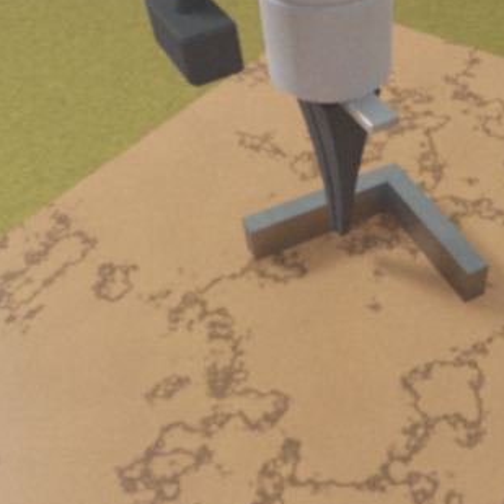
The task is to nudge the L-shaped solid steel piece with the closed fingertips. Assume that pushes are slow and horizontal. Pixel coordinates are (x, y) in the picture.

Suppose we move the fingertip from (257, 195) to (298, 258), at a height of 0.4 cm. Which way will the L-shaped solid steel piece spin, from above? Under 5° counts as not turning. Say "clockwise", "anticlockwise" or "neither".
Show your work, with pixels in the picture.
In the picture, it goes mostly down.
The center of mass is at (375, 221). Projected to the push's height, it's at (375, 231).
The push's line passes left of the center of mass.
Pushing down, left of the center of mass, turns it counterclockwise.
Answer: anticlockwise
